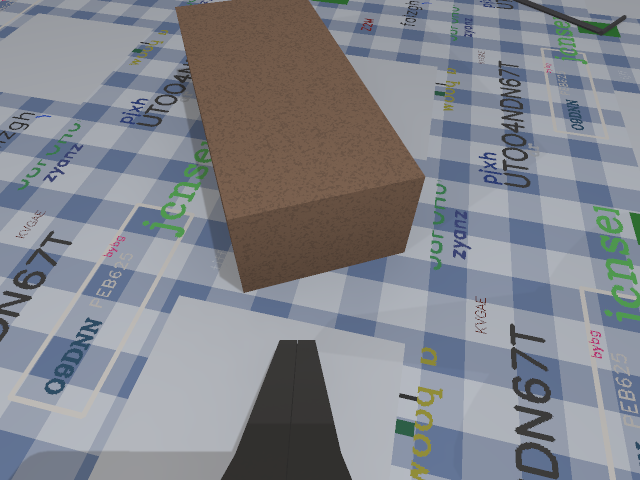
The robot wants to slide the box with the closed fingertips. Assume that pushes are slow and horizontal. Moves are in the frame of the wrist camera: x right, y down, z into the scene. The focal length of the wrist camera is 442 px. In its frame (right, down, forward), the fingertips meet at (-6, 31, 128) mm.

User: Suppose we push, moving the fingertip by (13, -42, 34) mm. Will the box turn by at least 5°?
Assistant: Yes.

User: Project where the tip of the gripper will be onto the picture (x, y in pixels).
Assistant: (338, 209)
